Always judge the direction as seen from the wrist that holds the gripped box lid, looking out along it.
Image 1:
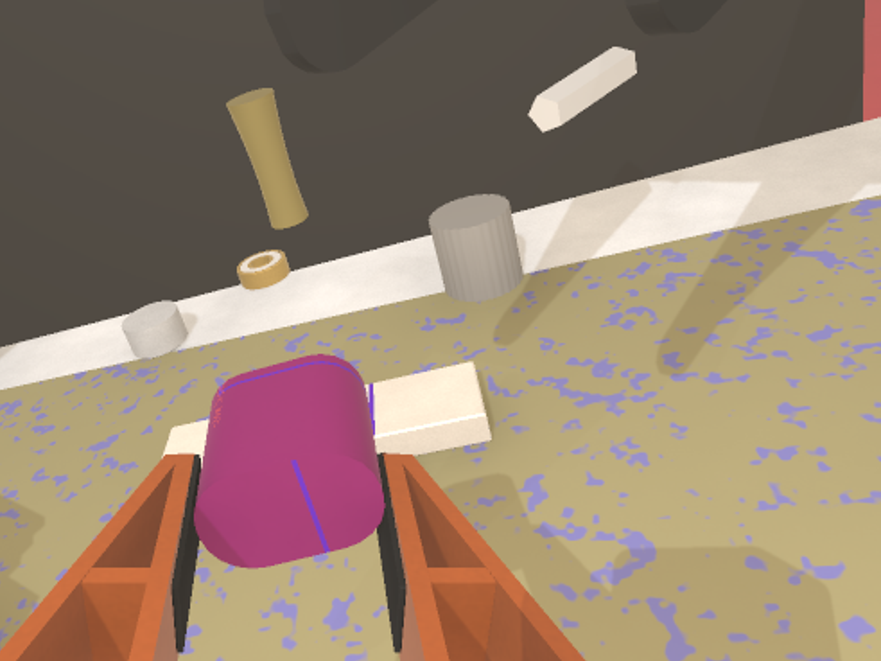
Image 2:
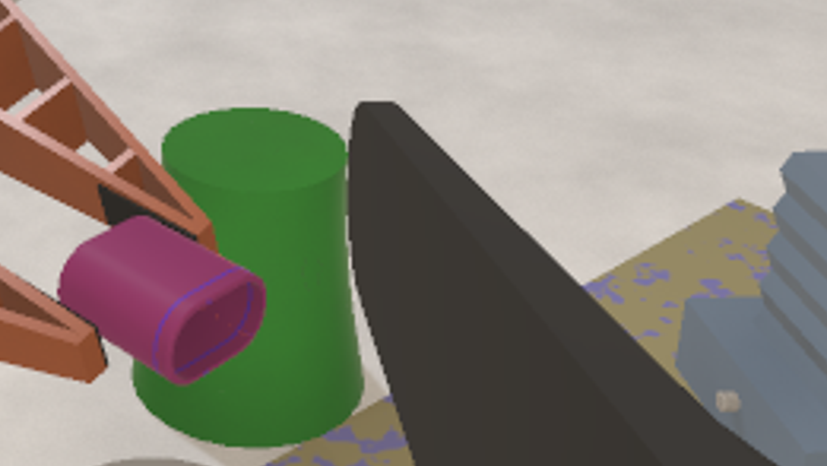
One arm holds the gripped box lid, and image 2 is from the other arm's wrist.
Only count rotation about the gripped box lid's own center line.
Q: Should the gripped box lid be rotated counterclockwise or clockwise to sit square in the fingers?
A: clockwise
